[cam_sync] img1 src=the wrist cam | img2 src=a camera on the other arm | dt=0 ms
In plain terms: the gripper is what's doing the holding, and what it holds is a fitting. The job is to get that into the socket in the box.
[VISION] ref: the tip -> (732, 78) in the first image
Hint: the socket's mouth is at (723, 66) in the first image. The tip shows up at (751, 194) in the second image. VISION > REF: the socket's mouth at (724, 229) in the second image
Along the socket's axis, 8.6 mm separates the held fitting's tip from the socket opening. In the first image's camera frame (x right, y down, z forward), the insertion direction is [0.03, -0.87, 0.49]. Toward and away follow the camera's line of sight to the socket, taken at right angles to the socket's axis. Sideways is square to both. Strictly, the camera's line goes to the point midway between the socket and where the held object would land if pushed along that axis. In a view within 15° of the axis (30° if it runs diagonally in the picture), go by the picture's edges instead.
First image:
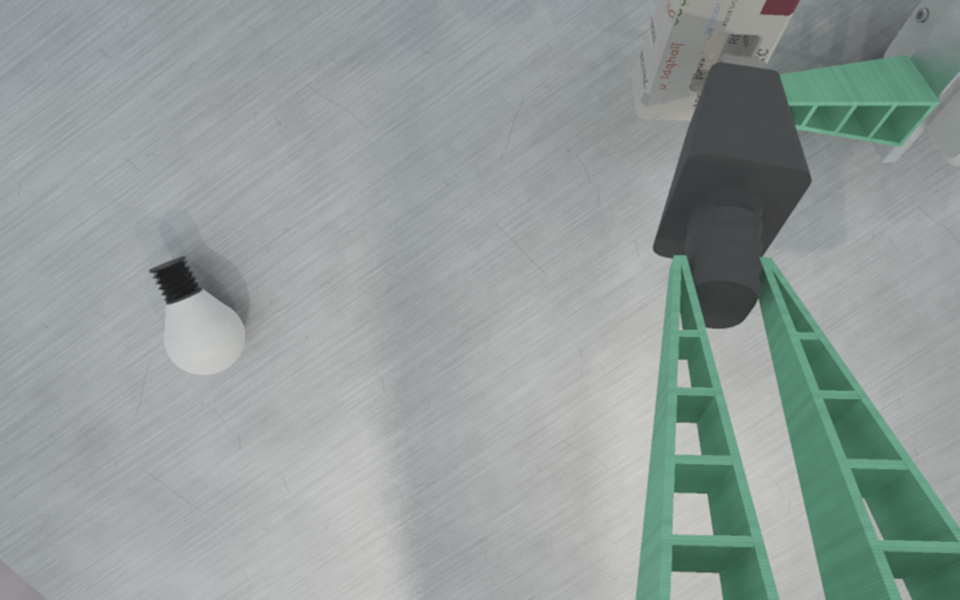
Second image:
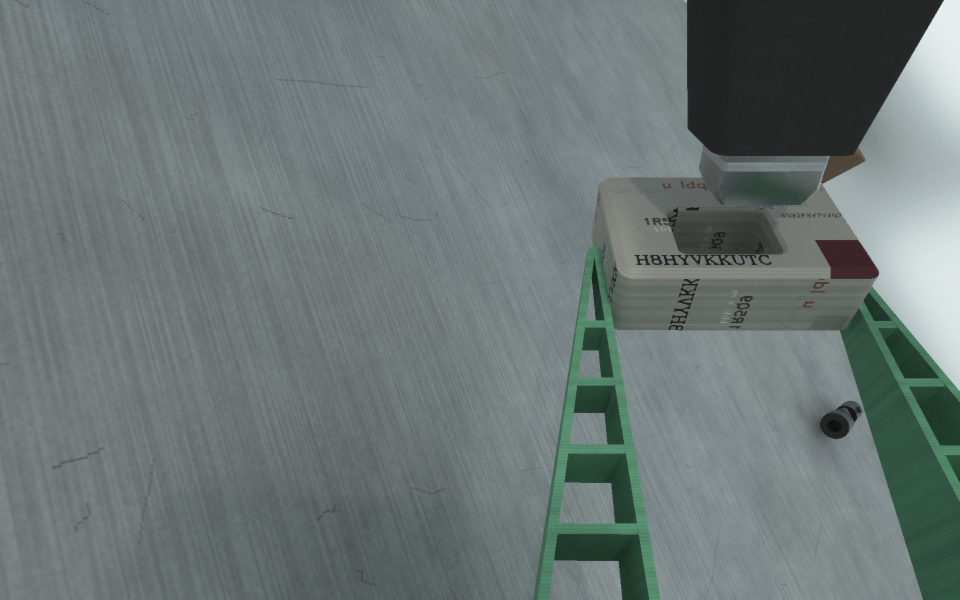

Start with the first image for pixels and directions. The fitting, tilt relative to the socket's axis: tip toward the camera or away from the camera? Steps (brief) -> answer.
If it were straight, the fitting would be seen about 44° from end-on
It's seen about 38° from end-on
Its tail end leans 44 - 38 = 6° toward the camera, so its tip points away from the camera
Final answer: away
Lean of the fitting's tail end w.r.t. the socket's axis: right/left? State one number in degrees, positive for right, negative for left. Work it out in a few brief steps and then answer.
Tip at (732, 78)
50 mm back along its center line: (723, 216)
If it were straight, that would be at (767, 223)
The difference has a component of 40.7 px left
At about 4.6 px/mm, that's 40.7 / 4.6 = 8.8 mm
Its tail end leans asin(8.8 / 50) = 10° that way, so its tip points right
Final answer: -10
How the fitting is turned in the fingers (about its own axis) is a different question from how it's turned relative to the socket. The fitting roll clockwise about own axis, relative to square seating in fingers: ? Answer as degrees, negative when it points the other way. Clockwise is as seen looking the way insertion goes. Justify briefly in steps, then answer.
Across its tip, its midline runs from (715, 75) to (750, 81)
Square in the fingers, that would run from (715, 76) to (750, 81)
So it's rolled about 0°
Final answer: 0
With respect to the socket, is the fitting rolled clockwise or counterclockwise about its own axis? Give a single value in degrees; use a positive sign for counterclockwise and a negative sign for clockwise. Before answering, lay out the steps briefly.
Across its tip, its midline runs from (715, 75) to (750, 81)
Matched to the socket, that would run from (715, 75) to (750, 82)
So it's rolled about 2° counterclockwise
Final answer: 2
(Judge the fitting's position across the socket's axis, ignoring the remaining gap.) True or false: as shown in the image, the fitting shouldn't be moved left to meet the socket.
False
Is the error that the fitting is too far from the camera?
No
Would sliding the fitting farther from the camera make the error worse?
No
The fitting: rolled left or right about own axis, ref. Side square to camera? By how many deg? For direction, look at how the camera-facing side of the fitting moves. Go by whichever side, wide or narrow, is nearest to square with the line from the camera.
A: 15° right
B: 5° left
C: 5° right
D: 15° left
A
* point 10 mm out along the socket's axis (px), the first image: (729, 90)
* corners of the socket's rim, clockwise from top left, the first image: (712, 34), (762, 36), (733, 95), (688, 93)
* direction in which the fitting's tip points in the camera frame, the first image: [0.25, -0.83, 0.50]
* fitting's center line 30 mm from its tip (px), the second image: (796, 25)
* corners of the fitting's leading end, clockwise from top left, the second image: (704, 185), (779, 185), (802, 205), (722, 205)
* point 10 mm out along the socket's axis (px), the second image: (738, 188)
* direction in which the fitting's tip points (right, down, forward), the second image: [-0.01, 0.84, 0.54]
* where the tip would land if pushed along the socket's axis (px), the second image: (739, 230)
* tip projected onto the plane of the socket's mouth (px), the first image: (727, 57)
